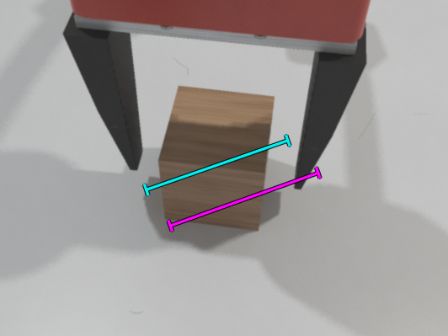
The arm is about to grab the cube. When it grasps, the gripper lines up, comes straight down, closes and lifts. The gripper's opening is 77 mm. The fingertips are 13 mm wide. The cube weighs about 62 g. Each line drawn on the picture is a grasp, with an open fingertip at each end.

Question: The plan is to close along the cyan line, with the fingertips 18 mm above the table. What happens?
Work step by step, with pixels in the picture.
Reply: Open fingertips: (146, 189) and (287, 140)
Way in: clear.
The fingers overlap it by 29 mm from their tips.
Width at the pads: 64 mm
Once gripped, the pads press on it head-on.
Weight: about 62 g
Center of mass: (218, 158), 1 mm horizontally from the middle of where it's gripped
The pads can hold that.
Answer: It's held firmly, and lifts cleanly.
